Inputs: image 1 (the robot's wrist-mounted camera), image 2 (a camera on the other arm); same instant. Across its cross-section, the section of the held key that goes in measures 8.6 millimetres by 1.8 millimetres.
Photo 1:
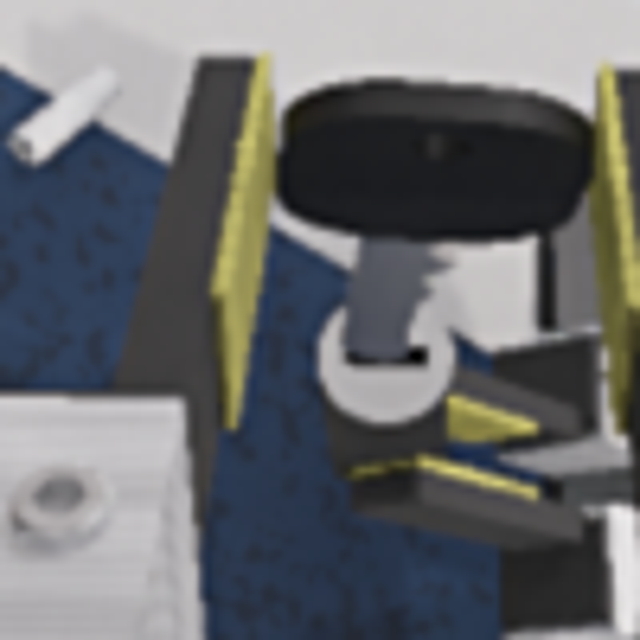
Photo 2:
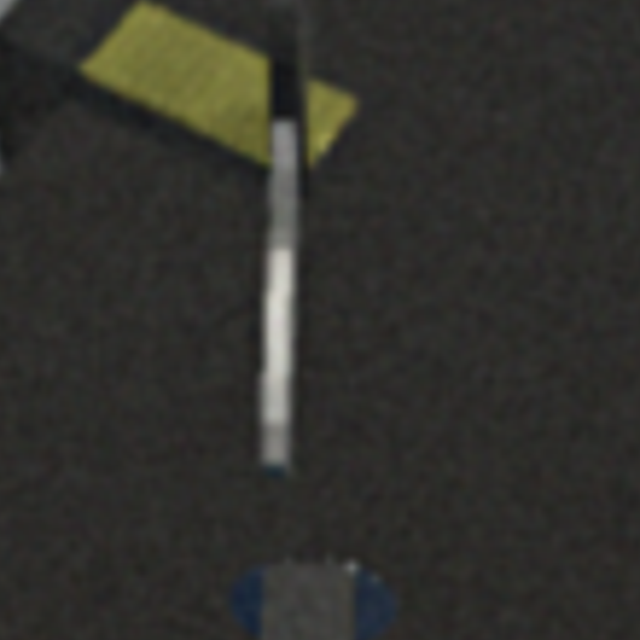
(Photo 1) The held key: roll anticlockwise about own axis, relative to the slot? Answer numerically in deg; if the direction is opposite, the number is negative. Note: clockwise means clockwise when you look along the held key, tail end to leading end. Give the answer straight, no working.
0.0
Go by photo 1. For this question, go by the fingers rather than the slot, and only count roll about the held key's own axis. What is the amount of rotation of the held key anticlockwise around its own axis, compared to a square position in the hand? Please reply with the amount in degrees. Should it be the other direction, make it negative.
-0.1
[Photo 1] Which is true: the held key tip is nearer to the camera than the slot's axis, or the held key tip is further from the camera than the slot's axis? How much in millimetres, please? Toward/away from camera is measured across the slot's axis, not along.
nearer, 4.1 mm
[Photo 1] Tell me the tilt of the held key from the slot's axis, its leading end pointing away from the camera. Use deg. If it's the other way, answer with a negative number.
1.5
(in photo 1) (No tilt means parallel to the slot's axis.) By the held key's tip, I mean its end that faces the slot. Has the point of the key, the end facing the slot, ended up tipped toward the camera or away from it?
Away from it
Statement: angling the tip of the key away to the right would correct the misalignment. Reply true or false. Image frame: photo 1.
true
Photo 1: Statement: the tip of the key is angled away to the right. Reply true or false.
false
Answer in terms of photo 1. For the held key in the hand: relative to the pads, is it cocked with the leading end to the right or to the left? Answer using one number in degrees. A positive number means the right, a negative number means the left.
-5.8
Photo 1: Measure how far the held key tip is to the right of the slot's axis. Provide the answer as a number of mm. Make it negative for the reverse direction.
-0.5
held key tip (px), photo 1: (380, 351)
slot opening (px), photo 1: (386, 356)
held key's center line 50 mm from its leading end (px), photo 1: (439, 142)
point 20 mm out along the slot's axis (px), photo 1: (383, 290)
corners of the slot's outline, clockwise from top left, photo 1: (344, 344), (428, 347), (428, 368), (343, 366)
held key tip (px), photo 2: (274, 470)
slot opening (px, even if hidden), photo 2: (312, 606)
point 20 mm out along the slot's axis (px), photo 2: (323, 414)
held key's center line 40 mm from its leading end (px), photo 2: (288, 91)
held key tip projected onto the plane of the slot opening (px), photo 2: (265, 606)
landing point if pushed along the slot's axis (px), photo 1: (382, 393)
